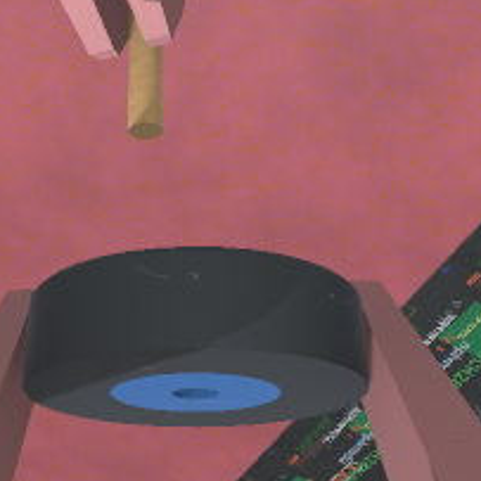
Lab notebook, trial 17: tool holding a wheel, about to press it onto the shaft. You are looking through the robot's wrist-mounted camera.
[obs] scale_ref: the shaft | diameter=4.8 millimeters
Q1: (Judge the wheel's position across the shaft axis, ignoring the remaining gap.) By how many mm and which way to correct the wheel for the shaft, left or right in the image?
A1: 6 mm left
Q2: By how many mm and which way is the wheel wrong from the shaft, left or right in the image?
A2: 6 mm right
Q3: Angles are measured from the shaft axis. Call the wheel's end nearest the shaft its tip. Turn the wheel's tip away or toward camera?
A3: away
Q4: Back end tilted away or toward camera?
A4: away
